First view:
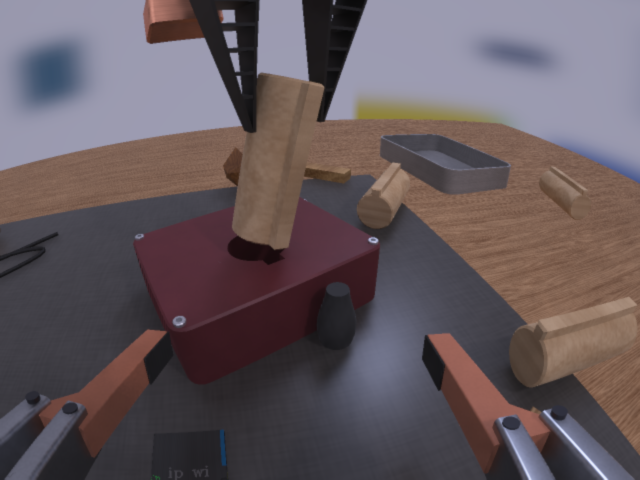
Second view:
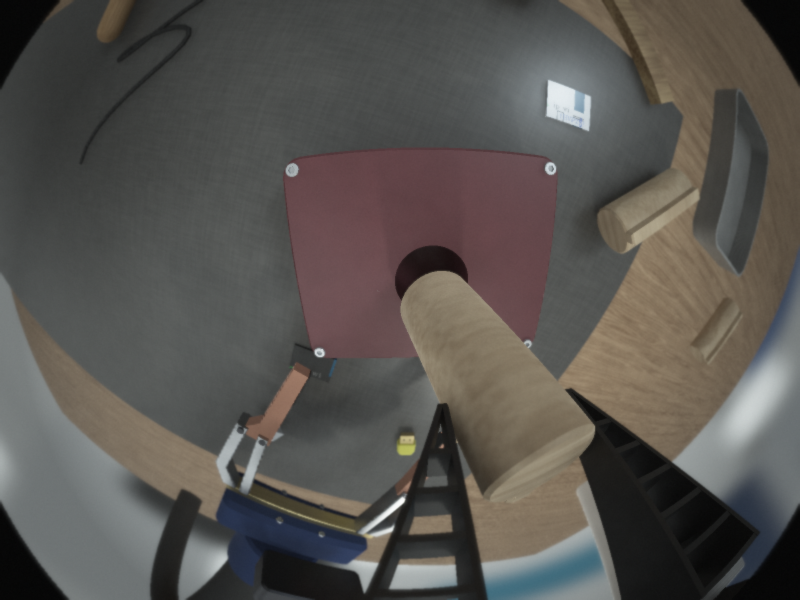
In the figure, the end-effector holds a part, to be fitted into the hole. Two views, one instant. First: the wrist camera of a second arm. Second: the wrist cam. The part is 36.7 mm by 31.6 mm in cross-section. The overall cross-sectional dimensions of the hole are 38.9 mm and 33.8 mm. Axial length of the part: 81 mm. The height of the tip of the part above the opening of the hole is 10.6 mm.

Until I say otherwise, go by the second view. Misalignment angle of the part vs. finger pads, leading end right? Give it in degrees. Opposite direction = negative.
-13
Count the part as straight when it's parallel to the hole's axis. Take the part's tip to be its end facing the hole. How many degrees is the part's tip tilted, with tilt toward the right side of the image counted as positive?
-12°
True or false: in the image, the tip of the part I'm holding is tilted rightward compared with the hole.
False
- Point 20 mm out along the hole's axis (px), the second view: (437, 300)
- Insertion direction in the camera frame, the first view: [0.00, 0.87, 0.50]
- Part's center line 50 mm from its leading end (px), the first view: (278, 139)
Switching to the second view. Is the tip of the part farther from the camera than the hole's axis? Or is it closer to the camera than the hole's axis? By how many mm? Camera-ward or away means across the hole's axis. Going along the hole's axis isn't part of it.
Farther, 6 mm
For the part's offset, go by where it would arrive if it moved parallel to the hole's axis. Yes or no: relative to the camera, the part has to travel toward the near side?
Yes
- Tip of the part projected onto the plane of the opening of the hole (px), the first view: (262, 248)
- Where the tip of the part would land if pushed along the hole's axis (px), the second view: (432, 293)
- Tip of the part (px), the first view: (260, 231)
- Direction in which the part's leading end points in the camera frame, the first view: [-0.23, 0.88, 0.42]
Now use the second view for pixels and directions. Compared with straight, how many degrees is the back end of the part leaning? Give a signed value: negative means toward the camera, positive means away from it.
+8°
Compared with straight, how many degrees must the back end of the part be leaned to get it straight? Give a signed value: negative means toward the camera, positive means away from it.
-8°
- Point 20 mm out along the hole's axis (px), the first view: (253, 212)
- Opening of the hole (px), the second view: (431, 281)
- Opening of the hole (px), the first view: (256, 244)
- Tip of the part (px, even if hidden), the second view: (435, 303)
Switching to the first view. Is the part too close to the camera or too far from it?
Too close
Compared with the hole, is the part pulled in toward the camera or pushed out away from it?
Pulled in
